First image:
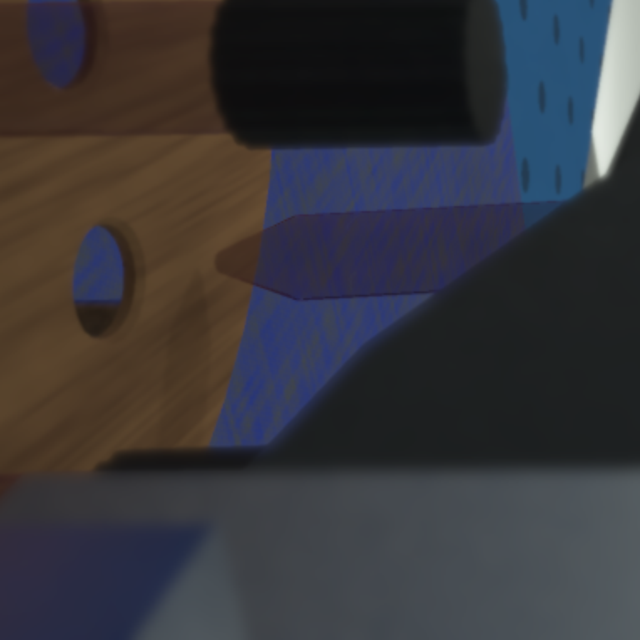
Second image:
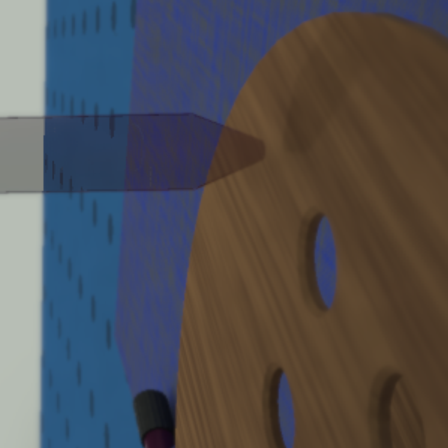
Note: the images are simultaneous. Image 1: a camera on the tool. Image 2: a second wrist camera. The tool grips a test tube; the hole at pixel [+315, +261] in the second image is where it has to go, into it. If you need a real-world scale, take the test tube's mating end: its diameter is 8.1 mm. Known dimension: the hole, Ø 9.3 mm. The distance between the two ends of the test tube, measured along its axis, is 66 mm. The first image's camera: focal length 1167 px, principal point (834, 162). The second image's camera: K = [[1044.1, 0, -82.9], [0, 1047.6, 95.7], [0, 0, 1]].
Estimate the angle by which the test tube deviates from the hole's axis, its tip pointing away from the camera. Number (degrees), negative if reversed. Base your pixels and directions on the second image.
-1

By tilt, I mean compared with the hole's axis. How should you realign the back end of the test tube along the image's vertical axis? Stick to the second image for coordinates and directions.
Tilt it up

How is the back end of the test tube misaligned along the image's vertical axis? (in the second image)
Tilted down

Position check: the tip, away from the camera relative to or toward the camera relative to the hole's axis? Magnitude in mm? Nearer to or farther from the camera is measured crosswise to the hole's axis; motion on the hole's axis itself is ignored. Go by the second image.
9 mm away

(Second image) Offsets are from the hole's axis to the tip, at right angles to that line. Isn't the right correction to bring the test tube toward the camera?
Yes

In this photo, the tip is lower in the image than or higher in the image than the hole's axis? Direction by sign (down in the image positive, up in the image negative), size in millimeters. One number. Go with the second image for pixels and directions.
-11

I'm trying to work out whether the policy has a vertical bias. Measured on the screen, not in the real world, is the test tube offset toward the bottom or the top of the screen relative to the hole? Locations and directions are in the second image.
Top
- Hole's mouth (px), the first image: (111, 281)
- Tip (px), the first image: (220, 262)
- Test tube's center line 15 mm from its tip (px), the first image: (381, 253)
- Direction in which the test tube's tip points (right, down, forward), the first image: [-1.00, 0.05, -0.04]
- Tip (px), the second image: (262, 150)
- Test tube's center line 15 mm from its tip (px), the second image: (119, 152)
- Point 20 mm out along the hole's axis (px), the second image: (104, 258)
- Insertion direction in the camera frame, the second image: [1.00, 0.01, -0.02]
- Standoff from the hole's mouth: 2 mm
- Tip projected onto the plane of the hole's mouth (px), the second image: (281, 150)
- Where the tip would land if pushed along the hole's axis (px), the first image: (198, 262)
